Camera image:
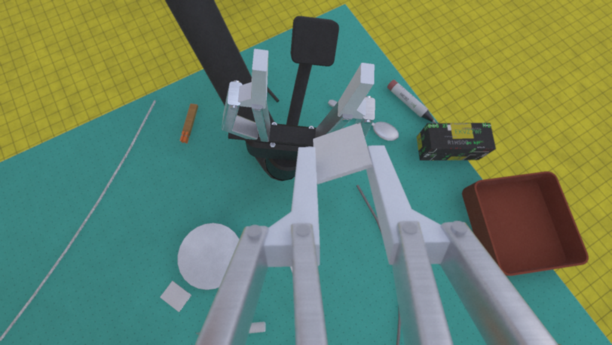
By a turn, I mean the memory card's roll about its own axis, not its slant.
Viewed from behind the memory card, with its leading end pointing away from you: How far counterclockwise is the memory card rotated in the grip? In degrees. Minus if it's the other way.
+21

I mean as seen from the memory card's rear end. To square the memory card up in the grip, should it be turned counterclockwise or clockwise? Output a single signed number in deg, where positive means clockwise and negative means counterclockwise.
+21

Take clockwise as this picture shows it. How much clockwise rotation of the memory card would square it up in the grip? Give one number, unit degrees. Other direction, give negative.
+21
